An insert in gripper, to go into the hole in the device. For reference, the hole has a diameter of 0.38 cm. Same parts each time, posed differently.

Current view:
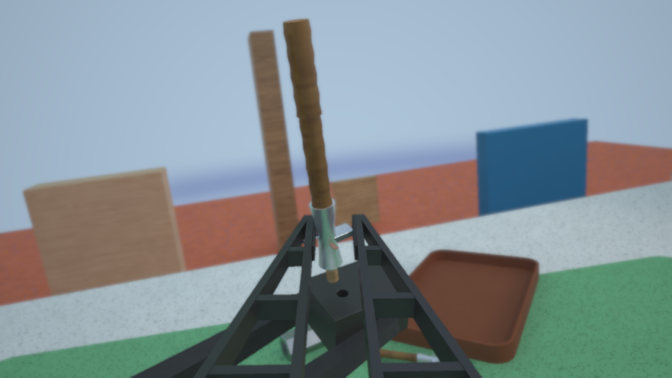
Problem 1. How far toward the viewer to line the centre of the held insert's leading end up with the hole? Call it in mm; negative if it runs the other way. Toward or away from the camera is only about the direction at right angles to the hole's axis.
0.0
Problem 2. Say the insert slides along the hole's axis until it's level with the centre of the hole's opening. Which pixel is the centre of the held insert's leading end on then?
(333, 293)
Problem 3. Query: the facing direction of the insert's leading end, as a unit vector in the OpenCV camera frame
[0.11, 0.88, 0.46]
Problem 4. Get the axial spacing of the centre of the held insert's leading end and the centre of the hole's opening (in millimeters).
5.4

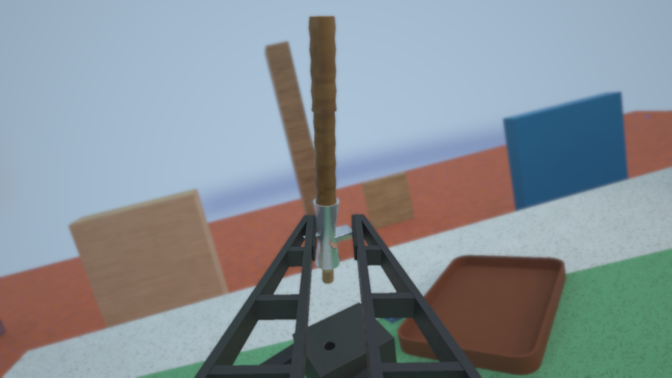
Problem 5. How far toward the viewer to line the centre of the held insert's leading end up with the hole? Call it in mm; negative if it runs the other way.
0.3
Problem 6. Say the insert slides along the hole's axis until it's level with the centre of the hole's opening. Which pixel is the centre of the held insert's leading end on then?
(338, 343)
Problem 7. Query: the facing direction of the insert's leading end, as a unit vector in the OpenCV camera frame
[0.01, 0.91, 0.42]
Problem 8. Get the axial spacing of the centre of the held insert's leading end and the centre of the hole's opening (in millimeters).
26.0

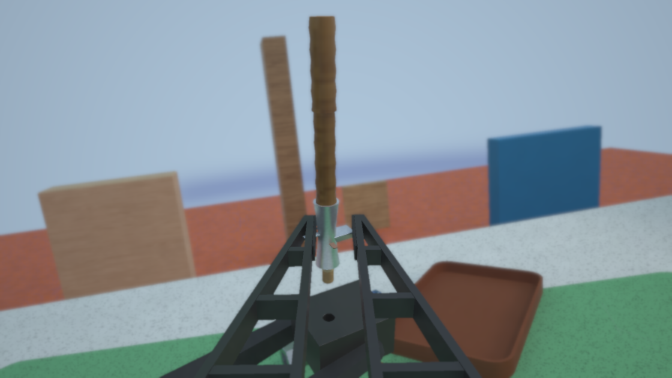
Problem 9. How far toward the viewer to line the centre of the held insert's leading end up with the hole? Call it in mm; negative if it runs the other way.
0.0
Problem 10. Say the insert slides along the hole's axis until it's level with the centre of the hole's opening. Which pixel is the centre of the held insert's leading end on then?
(328, 317)
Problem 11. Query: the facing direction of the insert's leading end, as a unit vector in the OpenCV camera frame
[0.01, 0.91, 0.42]
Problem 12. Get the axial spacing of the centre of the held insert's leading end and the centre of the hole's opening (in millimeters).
14.6

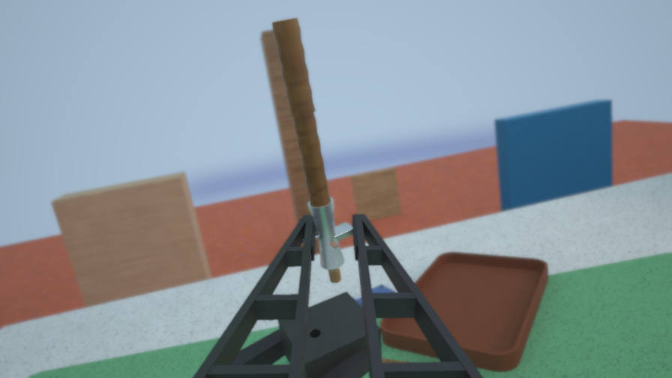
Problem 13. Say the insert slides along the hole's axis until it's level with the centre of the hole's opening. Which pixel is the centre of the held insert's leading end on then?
(340, 331)
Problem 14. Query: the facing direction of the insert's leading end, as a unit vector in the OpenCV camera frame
[0.16, 0.89, 0.42]
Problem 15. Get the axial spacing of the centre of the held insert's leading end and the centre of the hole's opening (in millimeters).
21.4

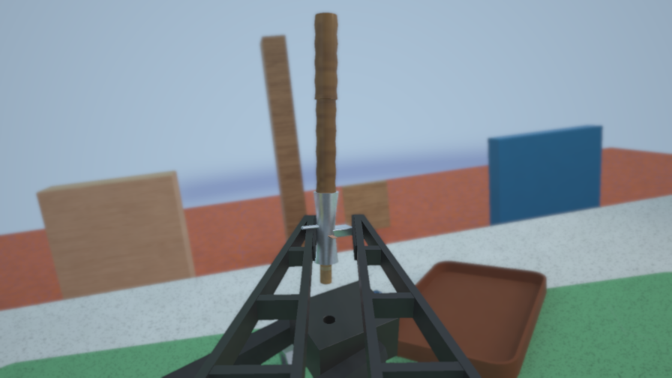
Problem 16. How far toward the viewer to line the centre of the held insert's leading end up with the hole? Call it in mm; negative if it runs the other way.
1.0
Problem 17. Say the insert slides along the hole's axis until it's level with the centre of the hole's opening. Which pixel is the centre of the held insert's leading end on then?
(326, 317)
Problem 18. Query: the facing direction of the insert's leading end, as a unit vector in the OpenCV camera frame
[0.00, 0.99, 0.14]
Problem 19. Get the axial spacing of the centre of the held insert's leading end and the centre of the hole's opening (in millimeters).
13.3

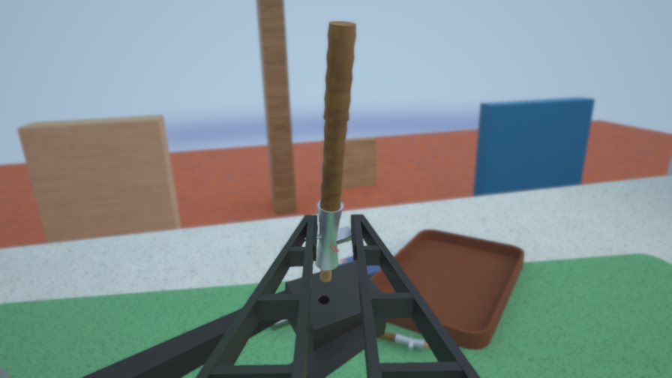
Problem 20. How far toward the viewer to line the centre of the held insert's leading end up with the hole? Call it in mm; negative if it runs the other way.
0.0
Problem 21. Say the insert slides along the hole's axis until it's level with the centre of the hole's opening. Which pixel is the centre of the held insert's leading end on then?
(324, 299)
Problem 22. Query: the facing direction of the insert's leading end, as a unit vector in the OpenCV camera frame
[-0.06, 0.86, 0.51]
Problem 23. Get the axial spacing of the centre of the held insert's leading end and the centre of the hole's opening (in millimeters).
9.2

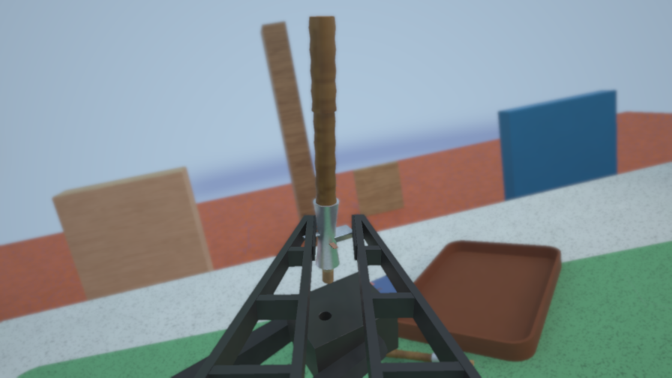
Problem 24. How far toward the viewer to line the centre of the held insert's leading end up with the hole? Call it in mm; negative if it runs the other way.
8.0
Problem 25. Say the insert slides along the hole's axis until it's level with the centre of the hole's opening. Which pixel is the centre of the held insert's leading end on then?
(329, 297)
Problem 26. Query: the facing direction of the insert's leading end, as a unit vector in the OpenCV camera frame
[0.01, 0.91, 0.42]
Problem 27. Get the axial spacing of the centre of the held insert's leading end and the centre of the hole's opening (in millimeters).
6.7
